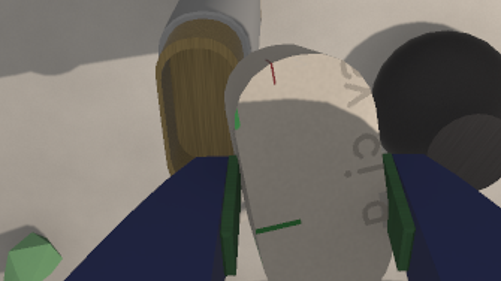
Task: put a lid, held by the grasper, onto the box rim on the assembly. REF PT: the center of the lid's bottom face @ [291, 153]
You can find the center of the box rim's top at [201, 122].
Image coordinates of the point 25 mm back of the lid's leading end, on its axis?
[316, 188]
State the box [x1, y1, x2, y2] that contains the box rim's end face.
[155, 37, 244, 194]
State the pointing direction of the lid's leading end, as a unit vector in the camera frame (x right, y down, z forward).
[-0.22, -0.26, 0.94]
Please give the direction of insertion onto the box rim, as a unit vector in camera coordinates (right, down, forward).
[-0.06, -0.55, 0.83]
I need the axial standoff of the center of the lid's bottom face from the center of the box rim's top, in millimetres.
13 mm
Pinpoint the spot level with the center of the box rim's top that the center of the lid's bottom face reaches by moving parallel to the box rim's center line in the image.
[289, 122]
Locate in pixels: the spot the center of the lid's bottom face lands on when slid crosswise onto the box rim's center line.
[194, 152]
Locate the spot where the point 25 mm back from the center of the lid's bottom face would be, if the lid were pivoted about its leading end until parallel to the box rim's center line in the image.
[295, 228]
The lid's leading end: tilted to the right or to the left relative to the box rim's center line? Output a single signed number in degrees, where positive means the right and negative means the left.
-7
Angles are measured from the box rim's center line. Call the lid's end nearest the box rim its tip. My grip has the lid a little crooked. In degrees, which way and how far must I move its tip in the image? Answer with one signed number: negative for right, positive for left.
-7°
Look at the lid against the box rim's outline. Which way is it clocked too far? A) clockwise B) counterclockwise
B
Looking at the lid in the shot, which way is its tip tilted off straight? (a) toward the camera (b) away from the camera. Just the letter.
b
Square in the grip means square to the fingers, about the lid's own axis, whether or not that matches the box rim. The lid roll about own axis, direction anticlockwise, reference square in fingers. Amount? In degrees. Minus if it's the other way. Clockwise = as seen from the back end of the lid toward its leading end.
10
